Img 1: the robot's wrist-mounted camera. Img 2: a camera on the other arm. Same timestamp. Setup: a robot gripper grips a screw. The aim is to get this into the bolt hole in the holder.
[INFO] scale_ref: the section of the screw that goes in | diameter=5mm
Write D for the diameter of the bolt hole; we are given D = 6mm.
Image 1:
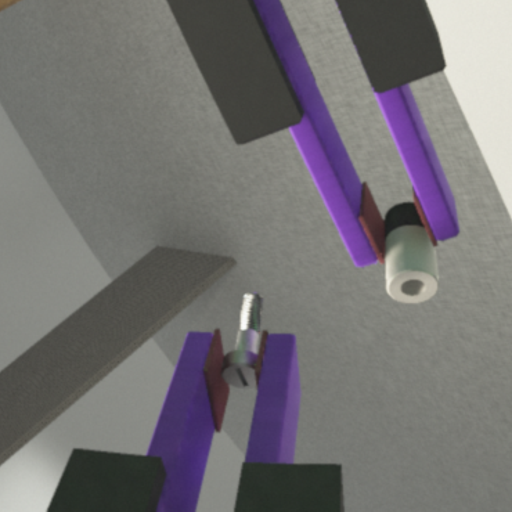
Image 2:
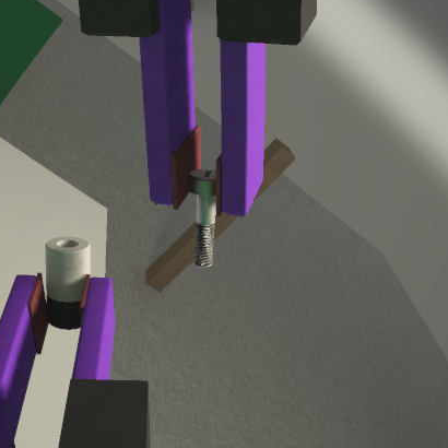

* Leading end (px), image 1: [254, 299]
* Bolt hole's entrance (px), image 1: [413, 287]
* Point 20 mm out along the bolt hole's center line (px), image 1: [418, 356]
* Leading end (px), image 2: [203, 263]
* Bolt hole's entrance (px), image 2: [67, 243]
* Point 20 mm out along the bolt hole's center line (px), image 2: [68, 173]
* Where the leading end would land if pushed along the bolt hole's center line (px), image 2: [202, 266]
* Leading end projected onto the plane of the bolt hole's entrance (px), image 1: [254, 296]
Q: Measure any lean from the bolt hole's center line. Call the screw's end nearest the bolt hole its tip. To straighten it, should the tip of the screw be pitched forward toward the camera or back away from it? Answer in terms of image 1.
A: The tip should be pitched forward toward the camera.
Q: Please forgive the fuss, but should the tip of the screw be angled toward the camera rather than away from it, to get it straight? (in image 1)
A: Yes
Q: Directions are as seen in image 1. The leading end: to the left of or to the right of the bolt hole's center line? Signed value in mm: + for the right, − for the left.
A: -38
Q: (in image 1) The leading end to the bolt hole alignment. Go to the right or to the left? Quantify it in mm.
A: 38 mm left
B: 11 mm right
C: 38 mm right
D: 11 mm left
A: C
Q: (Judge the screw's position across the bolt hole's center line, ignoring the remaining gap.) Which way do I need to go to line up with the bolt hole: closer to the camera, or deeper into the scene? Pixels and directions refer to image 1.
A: Closer to the camera.
